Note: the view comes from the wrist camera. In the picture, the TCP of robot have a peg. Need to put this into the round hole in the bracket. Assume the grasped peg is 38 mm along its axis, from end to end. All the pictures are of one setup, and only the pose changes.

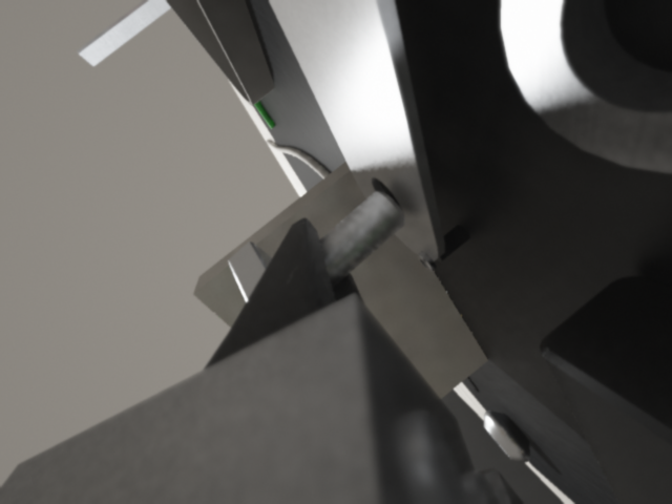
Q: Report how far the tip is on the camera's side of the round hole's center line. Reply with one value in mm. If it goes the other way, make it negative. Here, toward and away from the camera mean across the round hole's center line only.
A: 4.5
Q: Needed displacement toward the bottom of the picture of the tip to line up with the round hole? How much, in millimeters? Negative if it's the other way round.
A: -2.6
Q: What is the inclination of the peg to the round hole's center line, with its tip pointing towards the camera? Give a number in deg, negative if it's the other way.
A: 1.4
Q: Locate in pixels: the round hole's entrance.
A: (386, 197)
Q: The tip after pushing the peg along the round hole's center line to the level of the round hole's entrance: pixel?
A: (397, 202)

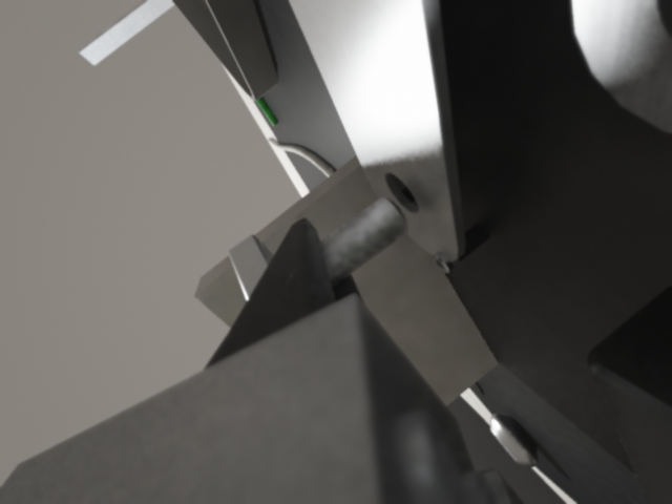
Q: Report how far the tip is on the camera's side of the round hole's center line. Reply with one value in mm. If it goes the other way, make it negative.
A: -1.6
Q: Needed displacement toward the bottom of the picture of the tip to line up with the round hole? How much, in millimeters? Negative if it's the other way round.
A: -3.0
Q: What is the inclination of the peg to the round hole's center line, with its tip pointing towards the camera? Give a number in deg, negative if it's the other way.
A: -1.3
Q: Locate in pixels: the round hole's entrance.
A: (401, 193)
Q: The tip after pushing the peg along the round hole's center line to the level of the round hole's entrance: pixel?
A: (407, 204)

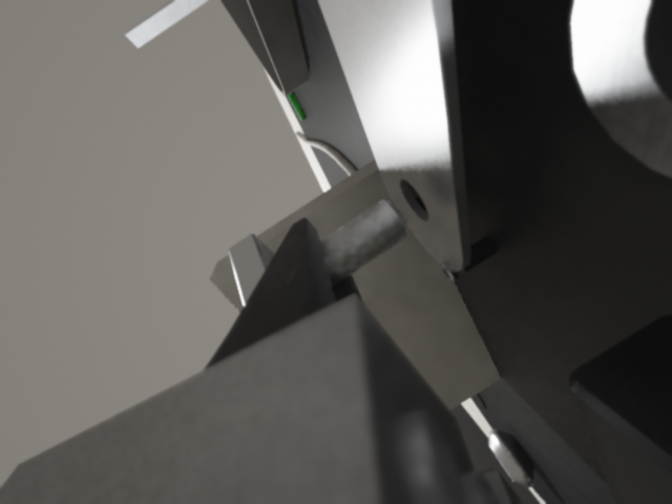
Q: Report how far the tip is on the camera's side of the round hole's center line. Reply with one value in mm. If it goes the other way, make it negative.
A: 2.2
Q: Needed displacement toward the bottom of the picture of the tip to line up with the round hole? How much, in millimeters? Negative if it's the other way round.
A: -1.1
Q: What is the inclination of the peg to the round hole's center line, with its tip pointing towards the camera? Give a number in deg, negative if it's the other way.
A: 0.5
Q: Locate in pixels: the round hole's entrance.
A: (413, 200)
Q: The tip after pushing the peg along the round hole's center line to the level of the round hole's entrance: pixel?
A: (418, 203)

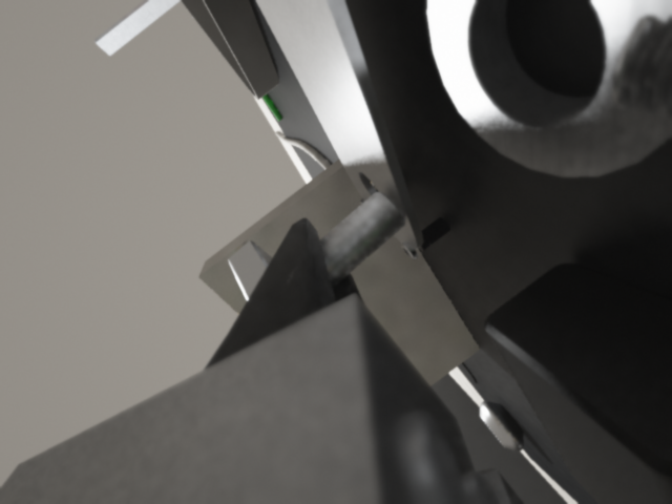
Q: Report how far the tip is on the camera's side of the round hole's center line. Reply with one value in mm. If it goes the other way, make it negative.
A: 11.0
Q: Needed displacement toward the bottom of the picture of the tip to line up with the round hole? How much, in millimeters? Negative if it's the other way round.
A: -6.6
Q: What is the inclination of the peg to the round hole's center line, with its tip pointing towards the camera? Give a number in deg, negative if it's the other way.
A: -2.6
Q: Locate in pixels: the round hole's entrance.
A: (372, 190)
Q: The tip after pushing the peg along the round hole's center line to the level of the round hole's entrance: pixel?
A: (394, 205)

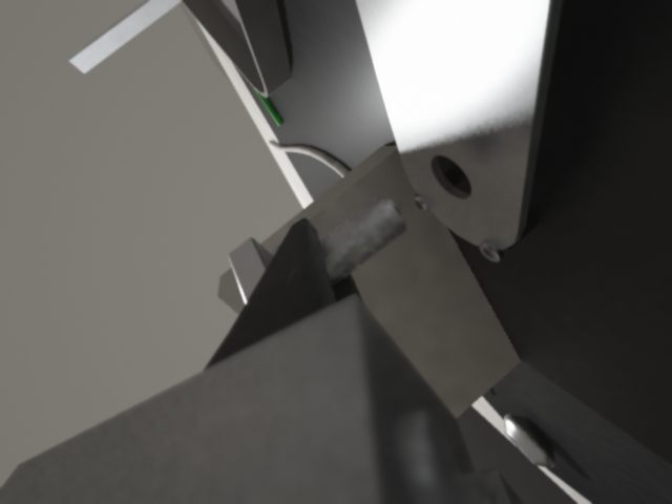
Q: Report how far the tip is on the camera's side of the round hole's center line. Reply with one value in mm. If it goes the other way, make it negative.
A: -4.6
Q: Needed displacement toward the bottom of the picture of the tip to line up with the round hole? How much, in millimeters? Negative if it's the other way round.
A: 2.1
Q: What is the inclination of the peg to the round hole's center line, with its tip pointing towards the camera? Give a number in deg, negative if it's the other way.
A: 3.7
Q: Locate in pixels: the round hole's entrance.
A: (450, 177)
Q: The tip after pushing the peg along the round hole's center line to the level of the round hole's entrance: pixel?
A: (437, 176)
